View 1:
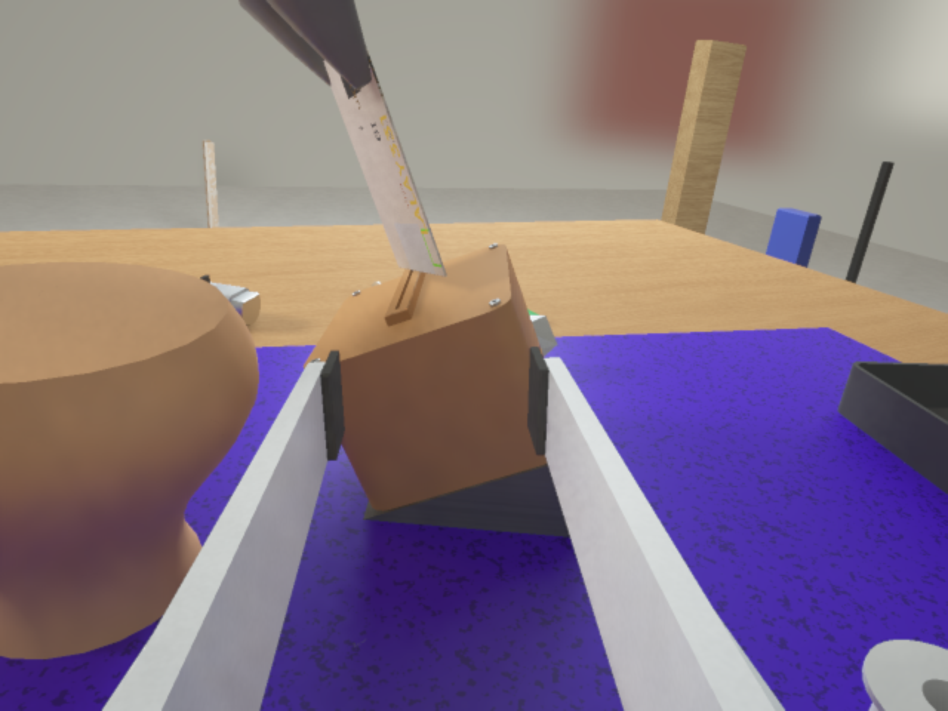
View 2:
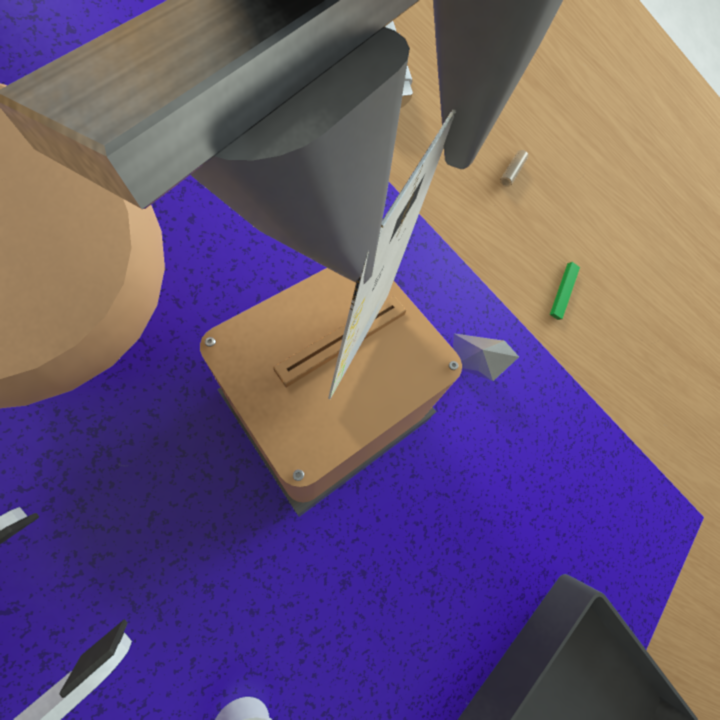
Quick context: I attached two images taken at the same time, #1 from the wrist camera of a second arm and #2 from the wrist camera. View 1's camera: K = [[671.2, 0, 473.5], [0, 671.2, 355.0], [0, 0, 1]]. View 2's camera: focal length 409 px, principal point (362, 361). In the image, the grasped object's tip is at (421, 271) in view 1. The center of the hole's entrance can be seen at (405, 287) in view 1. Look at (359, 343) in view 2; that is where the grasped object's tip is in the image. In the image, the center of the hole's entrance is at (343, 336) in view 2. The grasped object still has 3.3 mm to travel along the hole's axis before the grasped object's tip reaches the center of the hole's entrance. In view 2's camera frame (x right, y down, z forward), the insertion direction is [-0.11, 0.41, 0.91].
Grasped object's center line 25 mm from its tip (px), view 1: (398, 210)
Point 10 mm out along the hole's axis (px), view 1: (395, 263)
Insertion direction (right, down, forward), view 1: [0.33, 0.87, 0.36]
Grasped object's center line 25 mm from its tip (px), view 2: (370, 311)
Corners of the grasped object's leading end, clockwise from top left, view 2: (384, 297), (386, 298), (331, 396), (329, 395)
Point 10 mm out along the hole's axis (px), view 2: (345, 324)
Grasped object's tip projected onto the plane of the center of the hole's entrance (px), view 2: (358, 347)
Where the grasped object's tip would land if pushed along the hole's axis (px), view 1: (424, 279)
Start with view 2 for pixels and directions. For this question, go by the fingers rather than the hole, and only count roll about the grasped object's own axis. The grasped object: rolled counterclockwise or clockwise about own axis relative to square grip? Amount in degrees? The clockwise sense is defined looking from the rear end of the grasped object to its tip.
10 deg counterclockwise
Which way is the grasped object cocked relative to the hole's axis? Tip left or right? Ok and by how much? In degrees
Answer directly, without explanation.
2 deg left
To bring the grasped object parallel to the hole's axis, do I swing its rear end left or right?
Left
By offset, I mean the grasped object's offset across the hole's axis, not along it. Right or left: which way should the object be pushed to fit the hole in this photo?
It should be pushed to the left.
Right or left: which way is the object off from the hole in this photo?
It's off to the right.
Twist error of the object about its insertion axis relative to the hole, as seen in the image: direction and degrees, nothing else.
counterclockwise 28°
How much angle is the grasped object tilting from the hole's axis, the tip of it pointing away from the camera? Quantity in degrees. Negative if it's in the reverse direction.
-1
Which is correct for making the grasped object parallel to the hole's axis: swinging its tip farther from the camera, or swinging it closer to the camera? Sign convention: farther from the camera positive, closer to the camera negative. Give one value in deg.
+1
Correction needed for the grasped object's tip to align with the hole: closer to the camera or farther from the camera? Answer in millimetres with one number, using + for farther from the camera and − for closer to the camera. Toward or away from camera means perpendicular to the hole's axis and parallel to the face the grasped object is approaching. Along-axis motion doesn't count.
+3.7
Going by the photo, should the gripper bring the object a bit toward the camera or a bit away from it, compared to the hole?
A bit away from the camera, 3.7 mm.
